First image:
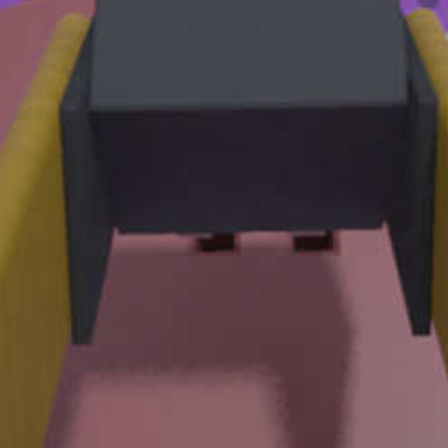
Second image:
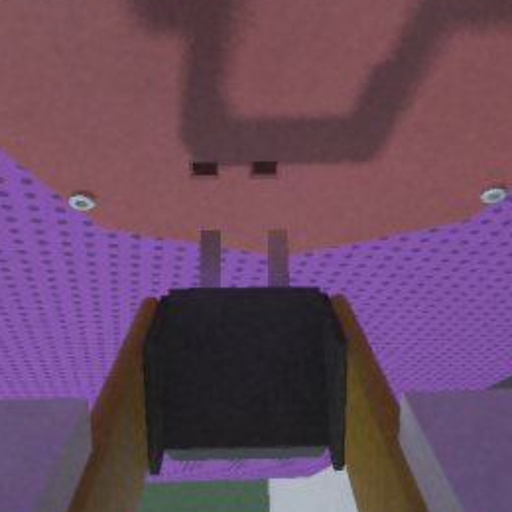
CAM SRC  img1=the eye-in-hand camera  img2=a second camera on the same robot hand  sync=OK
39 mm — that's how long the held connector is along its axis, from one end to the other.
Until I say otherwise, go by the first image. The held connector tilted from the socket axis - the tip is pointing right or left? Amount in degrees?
left, 1 degree
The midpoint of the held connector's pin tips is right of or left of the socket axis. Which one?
left
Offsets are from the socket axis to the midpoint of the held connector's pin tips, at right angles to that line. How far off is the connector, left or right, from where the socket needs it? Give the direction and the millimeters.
1.4 mm left
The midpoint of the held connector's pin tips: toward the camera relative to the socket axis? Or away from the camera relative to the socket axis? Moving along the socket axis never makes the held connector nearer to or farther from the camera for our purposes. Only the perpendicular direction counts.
toward
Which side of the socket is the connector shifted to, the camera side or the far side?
The camera side, 5.2 mm.
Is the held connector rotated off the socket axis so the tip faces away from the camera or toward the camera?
toward
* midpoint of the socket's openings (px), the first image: (264, 229)
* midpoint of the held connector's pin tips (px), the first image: (251, 220)
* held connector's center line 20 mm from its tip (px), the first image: (249, 136)
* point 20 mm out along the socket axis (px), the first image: (261, 163)
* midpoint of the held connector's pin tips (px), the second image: (244, 234)
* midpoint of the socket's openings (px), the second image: (235, 170)
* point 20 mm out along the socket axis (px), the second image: (238, 260)
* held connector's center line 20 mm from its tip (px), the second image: (245, 340)
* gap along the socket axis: 17.3 mm
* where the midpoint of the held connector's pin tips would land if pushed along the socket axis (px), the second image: (241, 155)
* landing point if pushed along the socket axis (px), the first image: (254, 272)
